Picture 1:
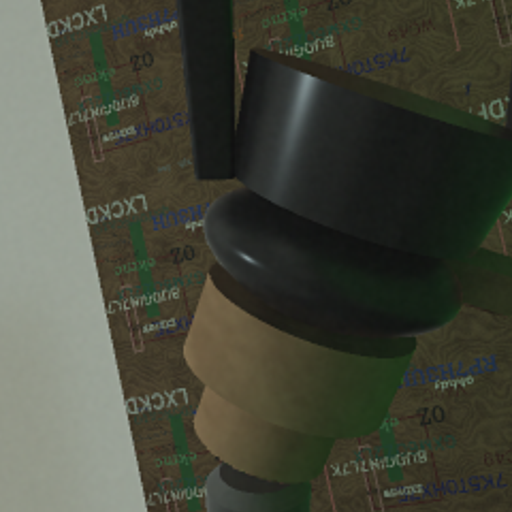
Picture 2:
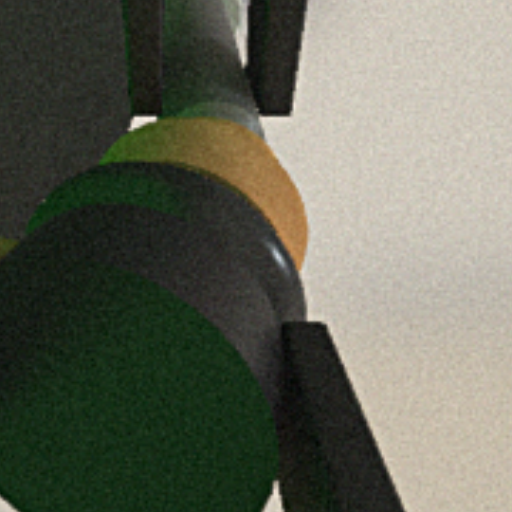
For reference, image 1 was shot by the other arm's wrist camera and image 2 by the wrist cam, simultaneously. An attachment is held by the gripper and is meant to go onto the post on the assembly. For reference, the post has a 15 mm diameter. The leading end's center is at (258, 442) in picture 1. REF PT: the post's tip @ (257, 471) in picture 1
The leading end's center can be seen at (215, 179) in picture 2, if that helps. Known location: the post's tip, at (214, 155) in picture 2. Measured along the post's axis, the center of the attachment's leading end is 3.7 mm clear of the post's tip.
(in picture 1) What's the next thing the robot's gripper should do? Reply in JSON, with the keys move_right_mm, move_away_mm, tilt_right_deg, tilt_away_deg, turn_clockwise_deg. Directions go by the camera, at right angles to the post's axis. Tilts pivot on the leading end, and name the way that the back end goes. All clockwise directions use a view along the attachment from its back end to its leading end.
{"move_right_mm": -0.1, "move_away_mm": -1.8, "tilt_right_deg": -19, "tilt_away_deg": -1, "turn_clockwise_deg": 0}

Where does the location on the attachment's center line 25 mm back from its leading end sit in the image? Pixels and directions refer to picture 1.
(319, 285)

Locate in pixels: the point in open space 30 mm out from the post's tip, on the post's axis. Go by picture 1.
(256, 271)

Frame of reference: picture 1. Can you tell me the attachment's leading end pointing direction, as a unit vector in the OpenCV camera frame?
[-0.29, 0.89, 0.36]

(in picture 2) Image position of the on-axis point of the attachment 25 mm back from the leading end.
(166, 277)

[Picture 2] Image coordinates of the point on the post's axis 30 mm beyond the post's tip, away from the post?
(239, 278)

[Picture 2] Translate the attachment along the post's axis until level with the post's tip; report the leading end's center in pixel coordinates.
(213, 166)

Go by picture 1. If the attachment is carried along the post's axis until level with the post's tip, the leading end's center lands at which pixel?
(258, 464)

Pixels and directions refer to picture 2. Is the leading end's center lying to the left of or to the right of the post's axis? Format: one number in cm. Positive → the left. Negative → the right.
+0.05

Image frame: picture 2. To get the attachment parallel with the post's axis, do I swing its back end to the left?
No

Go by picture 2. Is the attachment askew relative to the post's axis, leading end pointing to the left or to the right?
Right
